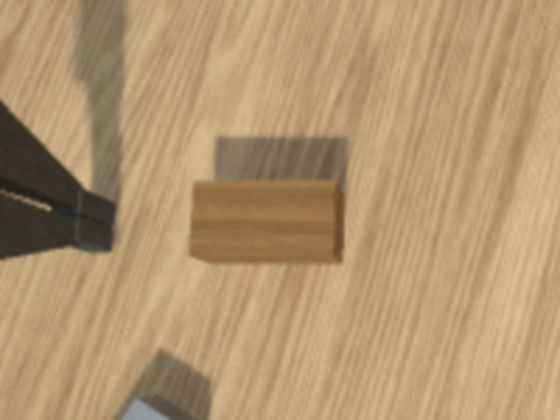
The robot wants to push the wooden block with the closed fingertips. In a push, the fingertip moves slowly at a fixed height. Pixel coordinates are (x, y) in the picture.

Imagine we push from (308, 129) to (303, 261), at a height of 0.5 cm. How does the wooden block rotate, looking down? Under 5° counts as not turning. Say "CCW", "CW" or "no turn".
CW
